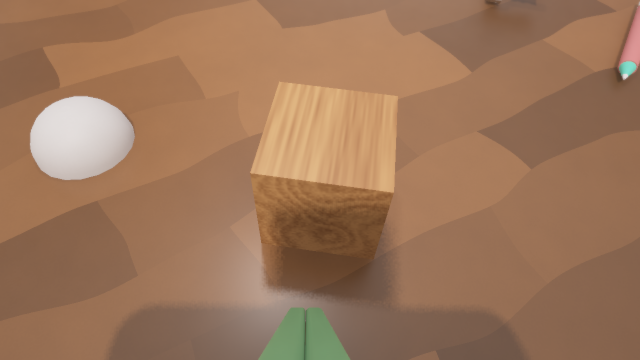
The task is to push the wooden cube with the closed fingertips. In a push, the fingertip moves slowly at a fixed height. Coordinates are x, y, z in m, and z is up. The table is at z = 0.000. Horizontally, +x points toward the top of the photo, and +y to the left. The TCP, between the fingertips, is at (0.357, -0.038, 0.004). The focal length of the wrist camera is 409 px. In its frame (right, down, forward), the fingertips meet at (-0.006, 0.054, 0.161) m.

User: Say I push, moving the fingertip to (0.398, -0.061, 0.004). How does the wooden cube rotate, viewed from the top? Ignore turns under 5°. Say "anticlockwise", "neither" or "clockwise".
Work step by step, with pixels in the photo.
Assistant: The push goes from (305, 316) to (359, 227).
In the photo, it goes mostly up.
The center of mass is at (327, 172). Projected to the push's height, it's at (325, 199).
The push's line passes right of the center of mass.
Pushing up, right of the center of mass, turns it counterclockwise.
Answer: anticlockwise
